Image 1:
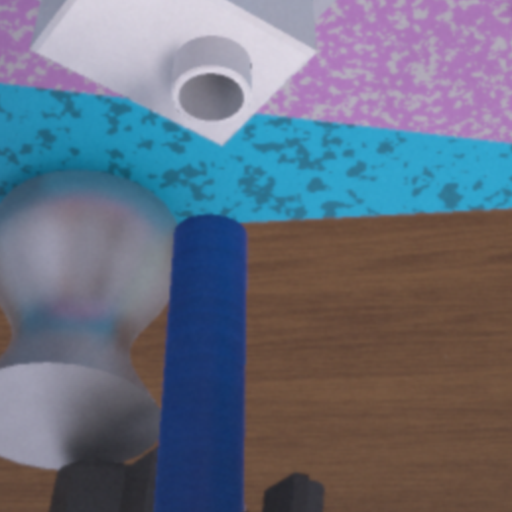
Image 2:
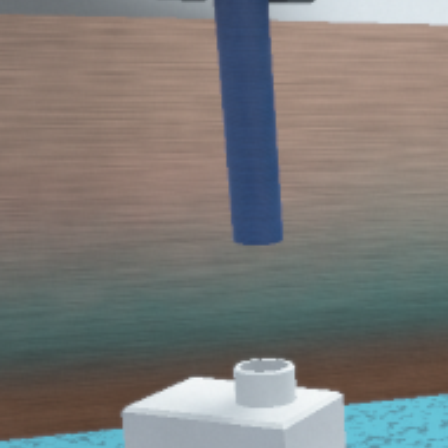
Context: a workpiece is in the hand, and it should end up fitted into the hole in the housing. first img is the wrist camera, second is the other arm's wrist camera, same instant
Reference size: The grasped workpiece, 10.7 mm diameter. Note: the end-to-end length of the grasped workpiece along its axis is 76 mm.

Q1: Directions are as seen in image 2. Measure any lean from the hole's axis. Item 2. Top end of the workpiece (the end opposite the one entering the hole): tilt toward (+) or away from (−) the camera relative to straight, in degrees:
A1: 5°

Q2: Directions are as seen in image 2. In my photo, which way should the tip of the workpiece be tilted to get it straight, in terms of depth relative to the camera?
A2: Toward the camera

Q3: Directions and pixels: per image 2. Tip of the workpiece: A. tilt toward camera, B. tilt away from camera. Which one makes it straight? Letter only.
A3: A
